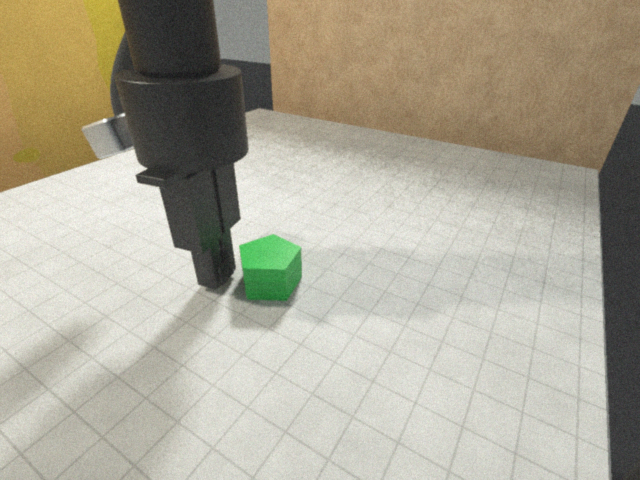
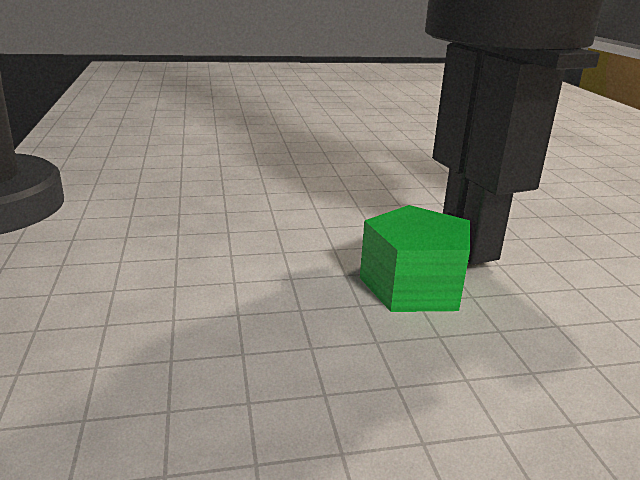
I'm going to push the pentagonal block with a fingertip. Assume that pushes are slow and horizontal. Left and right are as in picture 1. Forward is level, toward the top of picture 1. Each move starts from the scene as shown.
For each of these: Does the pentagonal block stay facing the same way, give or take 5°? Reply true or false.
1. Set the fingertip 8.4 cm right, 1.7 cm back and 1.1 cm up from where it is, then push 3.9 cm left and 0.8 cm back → false
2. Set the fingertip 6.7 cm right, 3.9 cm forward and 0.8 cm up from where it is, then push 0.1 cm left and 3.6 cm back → false
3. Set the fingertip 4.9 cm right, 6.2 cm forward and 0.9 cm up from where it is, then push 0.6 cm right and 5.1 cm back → false
